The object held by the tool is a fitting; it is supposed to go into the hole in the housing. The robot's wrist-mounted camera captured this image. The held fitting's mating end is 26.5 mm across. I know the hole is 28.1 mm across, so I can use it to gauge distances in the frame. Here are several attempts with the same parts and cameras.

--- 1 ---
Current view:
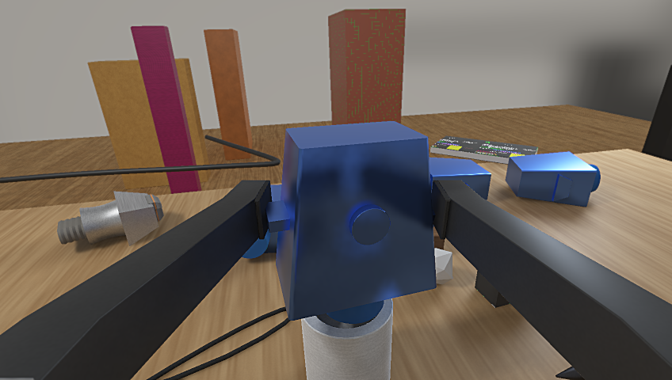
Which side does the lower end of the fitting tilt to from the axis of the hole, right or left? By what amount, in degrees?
1° left
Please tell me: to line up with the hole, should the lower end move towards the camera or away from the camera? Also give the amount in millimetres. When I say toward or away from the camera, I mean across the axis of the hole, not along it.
0.1 mm away
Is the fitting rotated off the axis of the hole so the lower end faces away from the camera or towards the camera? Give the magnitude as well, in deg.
0°
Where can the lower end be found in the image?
(351, 301)
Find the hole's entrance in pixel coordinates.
(346, 301)
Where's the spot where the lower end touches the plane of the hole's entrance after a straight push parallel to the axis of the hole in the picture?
(351, 301)
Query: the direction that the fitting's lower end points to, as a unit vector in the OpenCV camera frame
[0.00, 0.92, 0.40]

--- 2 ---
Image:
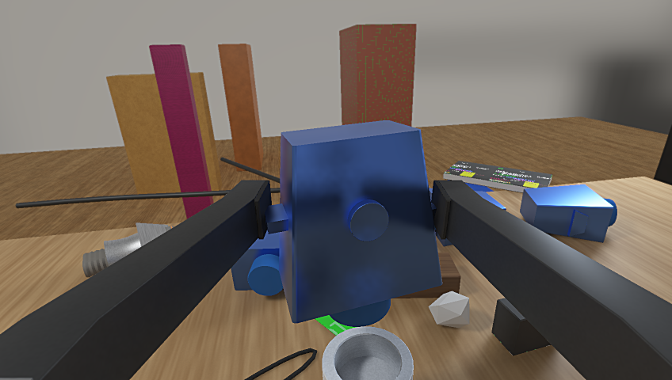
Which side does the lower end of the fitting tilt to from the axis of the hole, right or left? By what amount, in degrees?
2° right
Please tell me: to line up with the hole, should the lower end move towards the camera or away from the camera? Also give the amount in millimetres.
3.9 mm towards
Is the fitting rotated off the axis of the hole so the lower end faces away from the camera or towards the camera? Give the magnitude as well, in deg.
2° towards
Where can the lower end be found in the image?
(357, 304)
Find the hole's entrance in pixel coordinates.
(367, 359)
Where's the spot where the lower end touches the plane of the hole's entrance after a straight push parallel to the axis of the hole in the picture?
(358, 351)
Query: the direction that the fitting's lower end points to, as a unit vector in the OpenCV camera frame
[0.06, 0.94, 0.34]

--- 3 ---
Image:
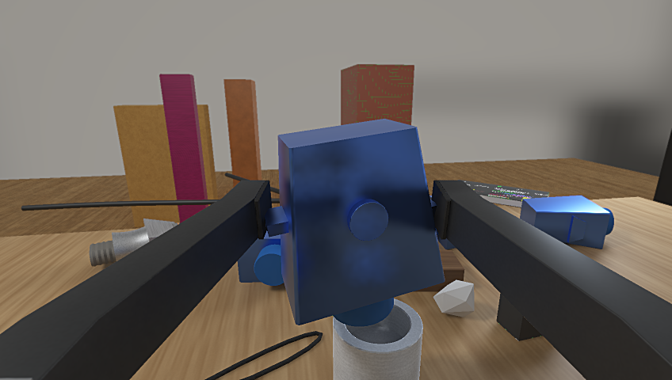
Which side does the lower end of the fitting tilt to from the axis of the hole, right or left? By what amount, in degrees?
5° right
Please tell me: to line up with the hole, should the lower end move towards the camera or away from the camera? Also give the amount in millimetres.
5.8 mm away
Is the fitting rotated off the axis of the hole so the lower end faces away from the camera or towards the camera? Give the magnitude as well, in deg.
4° away
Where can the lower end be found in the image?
(361, 304)
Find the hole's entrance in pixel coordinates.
(377, 320)
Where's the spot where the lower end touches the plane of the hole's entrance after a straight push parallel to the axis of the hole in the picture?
(360, 328)
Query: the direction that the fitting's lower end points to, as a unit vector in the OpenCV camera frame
[0.10, 0.94, 0.34]

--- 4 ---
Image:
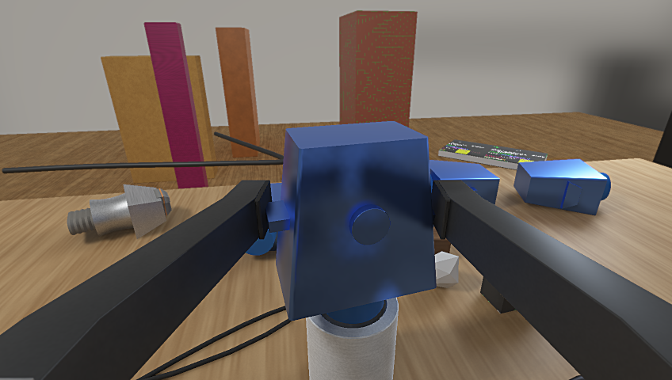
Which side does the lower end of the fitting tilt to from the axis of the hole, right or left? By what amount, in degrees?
0°
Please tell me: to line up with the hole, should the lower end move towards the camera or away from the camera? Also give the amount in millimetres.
0.0 mm
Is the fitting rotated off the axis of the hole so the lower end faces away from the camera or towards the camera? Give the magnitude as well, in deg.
0°
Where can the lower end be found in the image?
(351, 301)
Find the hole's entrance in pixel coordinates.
(351, 301)
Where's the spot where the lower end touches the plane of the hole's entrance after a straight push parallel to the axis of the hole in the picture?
(351, 301)
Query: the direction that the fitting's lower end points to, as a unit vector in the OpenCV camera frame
[0.00, 0.92, 0.40]

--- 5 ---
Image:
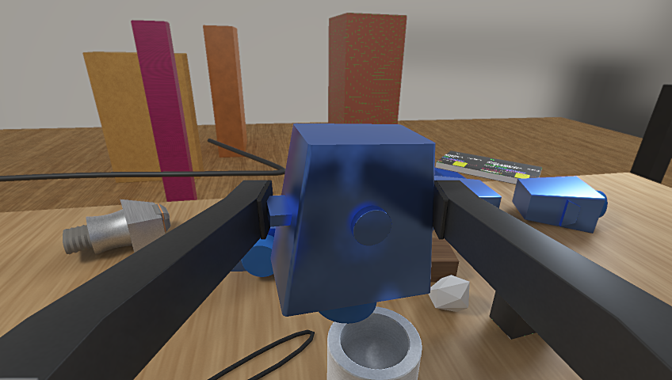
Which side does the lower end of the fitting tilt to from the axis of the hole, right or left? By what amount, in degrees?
3° left
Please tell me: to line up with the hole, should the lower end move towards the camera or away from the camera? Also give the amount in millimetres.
6.4 mm towards
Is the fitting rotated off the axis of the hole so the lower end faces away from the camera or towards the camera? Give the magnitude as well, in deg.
0°
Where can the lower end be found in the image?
(344, 300)
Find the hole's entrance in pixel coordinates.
(374, 338)
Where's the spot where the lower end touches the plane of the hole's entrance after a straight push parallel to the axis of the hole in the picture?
(343, 324)
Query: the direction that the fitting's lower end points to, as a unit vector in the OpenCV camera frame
[-0.08, 0.91, 0.40]

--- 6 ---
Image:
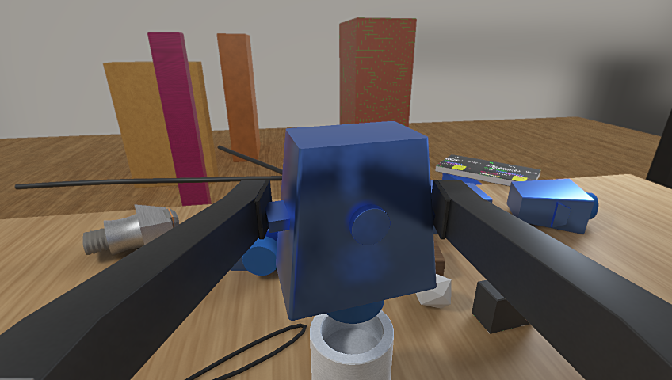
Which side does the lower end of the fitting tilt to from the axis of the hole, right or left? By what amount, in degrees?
0°
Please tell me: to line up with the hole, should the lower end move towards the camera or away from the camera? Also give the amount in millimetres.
7.1 mm away
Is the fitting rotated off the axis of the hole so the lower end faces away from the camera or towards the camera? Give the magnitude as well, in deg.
0°
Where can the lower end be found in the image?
(351, 301)
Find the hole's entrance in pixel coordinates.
(351, 328)
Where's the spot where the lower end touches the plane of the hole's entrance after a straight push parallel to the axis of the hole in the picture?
(351, 340)
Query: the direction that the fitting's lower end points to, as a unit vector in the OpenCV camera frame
[0.00, 0.92, 0.40]

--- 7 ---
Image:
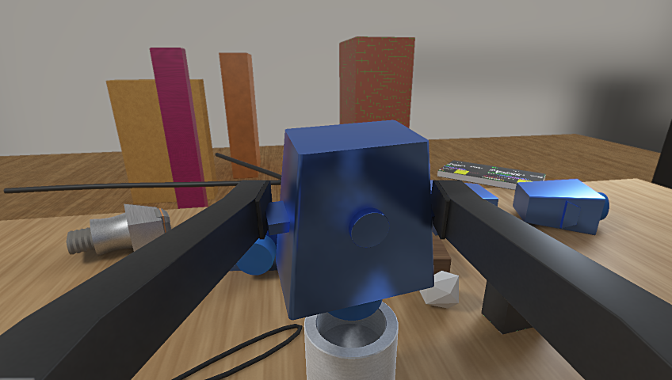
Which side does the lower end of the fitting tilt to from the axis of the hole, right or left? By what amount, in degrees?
0°
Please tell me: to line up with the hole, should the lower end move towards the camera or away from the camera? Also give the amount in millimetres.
6.4 mm towards
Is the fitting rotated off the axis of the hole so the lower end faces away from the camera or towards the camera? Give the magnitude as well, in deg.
7° away
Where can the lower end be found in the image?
(350, 297)
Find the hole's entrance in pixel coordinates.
(351, 320)
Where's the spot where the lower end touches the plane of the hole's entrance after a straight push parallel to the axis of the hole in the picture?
(350, 310)
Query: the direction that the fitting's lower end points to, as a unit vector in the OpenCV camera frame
[0.00, 0.89, 0.45]

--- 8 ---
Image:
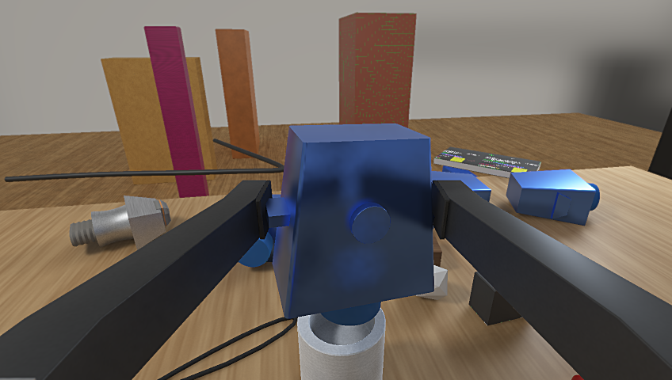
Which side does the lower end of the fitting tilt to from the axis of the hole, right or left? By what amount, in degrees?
2° left
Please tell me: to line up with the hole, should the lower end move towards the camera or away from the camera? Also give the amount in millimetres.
4.8 mm away
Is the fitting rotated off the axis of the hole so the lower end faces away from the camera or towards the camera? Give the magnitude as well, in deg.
2° towards
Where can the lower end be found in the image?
(348, 303)
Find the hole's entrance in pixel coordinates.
(341, 318)
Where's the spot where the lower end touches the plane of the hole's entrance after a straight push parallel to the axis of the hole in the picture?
(347, 326)
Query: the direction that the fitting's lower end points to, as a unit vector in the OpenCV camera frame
[-0.04, 0.93, 0.36]
